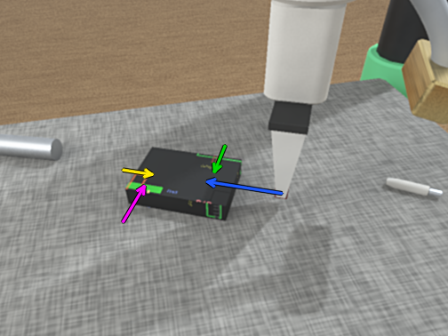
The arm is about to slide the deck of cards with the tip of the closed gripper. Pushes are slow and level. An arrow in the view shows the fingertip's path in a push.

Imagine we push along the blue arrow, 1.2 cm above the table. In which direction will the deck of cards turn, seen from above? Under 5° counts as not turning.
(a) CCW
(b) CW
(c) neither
c

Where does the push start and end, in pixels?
From [281, 193] to [207, 181]
